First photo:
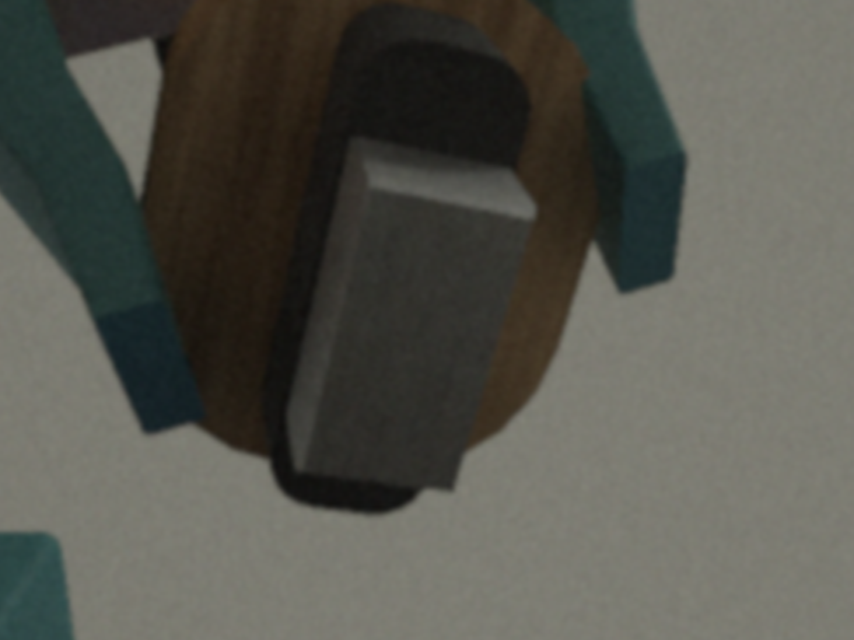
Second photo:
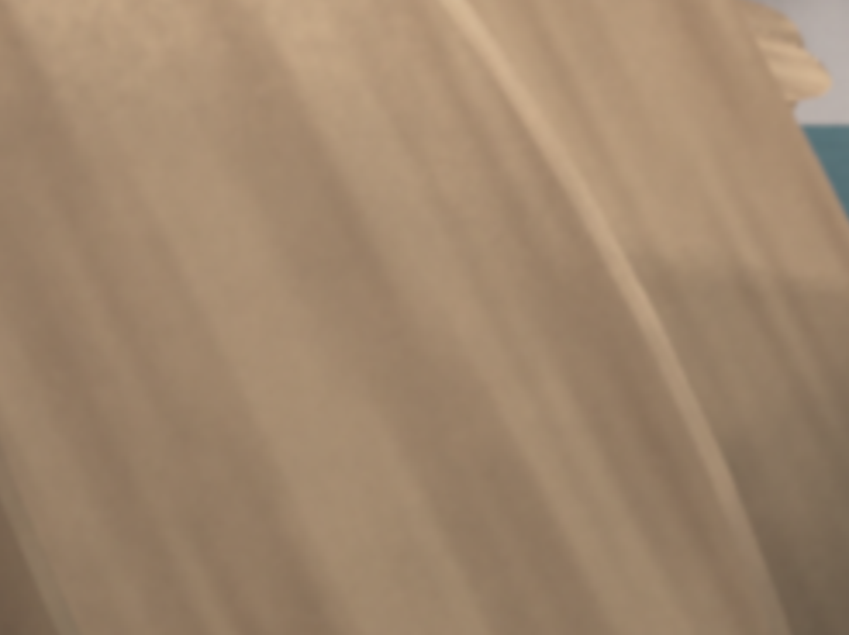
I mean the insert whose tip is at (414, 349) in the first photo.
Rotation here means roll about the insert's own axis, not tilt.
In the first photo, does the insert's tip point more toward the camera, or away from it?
Toward

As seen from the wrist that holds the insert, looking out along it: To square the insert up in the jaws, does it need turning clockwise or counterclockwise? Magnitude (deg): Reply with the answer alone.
Clockwise, 26.4°

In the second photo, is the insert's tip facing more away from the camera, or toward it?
Away
